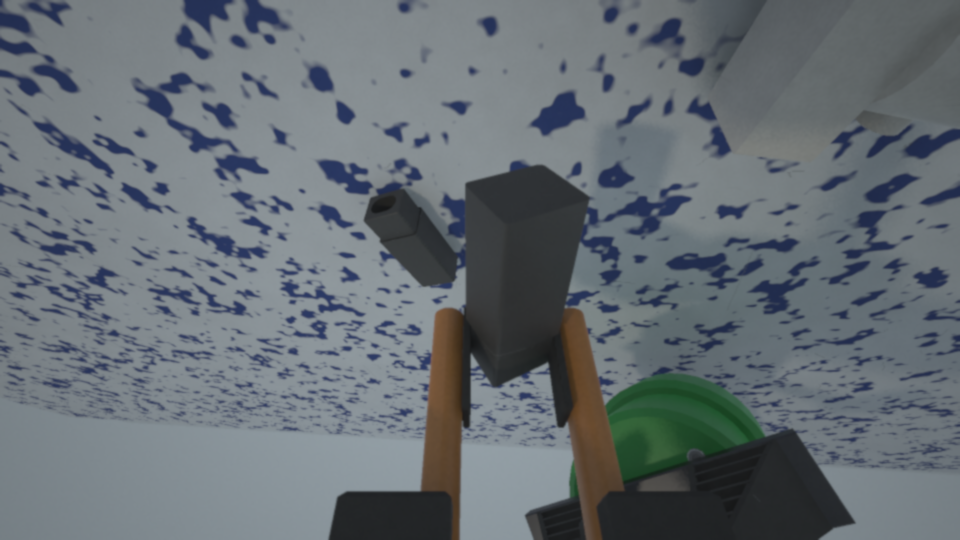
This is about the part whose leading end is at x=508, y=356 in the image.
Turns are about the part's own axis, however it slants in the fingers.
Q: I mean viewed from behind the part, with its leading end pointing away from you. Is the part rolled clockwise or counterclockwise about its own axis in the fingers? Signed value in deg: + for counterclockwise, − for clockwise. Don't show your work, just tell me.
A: 28

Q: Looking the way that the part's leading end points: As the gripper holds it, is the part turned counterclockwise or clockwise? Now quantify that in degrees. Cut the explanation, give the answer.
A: counterclockwise, 28°

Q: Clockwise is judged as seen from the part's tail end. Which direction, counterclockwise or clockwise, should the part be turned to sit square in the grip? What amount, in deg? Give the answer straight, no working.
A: clockwise, 28°

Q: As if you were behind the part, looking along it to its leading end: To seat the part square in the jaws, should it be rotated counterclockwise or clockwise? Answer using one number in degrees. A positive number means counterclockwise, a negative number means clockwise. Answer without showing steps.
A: -28
